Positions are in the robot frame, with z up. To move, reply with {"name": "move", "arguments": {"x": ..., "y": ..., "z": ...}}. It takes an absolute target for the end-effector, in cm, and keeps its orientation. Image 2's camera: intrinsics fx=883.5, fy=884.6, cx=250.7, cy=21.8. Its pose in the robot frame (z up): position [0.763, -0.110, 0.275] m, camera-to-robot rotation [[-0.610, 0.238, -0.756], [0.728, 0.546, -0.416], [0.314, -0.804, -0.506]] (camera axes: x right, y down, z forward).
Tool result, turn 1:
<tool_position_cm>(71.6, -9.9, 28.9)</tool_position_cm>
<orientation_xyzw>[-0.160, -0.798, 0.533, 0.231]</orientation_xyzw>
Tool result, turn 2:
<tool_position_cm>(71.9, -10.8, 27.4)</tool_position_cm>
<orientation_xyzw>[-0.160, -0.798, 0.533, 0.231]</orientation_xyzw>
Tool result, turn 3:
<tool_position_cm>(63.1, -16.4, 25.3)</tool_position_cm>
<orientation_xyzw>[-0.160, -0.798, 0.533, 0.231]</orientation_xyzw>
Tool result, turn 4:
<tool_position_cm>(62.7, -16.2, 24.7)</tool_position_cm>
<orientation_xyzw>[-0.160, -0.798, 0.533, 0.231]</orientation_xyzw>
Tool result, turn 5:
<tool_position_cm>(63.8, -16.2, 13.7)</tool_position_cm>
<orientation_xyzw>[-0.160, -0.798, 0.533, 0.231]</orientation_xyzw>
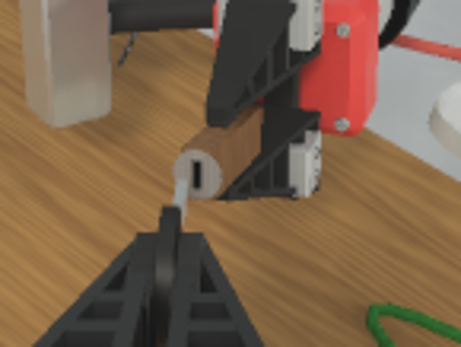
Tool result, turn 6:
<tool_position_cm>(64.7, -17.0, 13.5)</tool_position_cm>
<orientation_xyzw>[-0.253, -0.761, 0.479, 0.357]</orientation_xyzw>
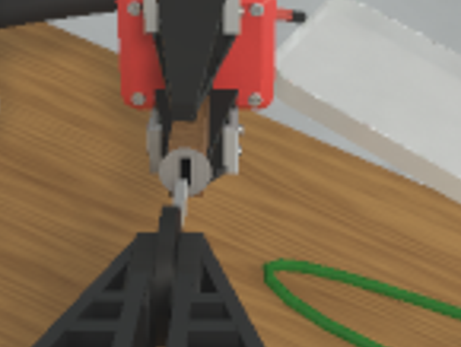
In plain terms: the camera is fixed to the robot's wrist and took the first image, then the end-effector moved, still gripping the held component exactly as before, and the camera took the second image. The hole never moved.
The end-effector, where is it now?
(64.7, -17.0, 13.5)

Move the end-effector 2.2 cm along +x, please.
{"name": "move", "arguments": {"x": 66.9, "y": -17.0, "z": 13.5}}

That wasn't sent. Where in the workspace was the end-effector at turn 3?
(63.1, -16.4, 25.3)

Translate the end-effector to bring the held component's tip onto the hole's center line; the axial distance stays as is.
{"name": "move", "arguments": {"x": 64.7, "y": -17.0, "z": 13.5}}
